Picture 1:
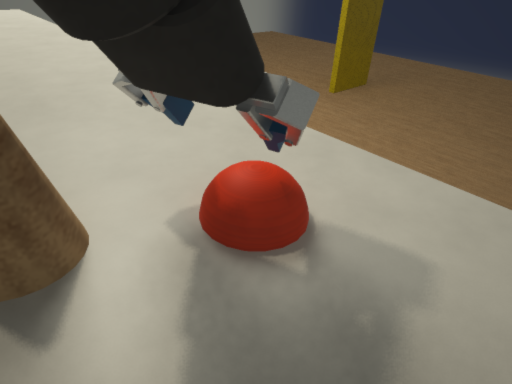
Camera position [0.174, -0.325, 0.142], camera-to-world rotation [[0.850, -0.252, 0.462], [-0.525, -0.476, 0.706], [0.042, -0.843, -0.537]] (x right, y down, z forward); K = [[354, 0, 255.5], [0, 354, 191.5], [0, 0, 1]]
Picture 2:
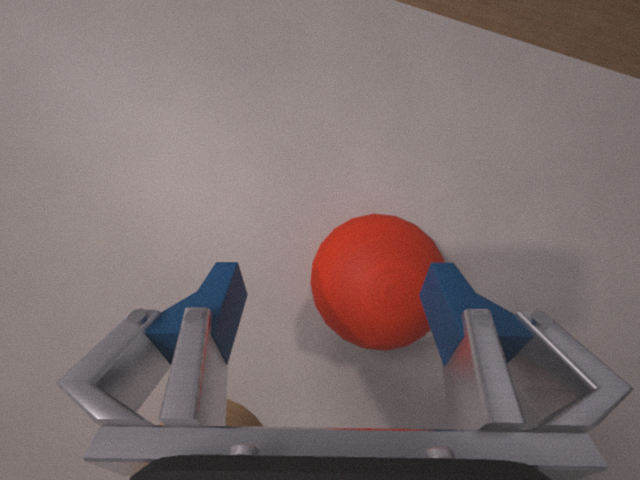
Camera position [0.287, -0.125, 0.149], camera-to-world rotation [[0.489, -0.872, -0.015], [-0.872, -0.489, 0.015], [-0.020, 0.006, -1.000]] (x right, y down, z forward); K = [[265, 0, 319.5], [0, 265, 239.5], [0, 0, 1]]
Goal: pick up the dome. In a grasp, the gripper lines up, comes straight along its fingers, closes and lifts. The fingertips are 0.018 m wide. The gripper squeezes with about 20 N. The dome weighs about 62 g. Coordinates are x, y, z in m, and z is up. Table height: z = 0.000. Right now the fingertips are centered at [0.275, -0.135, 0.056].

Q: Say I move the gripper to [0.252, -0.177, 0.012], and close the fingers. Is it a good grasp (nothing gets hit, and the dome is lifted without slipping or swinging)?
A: No.

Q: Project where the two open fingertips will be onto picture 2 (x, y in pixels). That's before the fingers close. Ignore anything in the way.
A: [317, 344] and [441, 345]

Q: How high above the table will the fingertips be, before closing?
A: 0.012 m

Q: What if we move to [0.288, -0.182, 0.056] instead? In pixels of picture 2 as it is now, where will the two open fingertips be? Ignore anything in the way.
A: [377, 313] and [562, 314]

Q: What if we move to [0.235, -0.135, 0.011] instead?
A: [232, 333] and [353, 334]
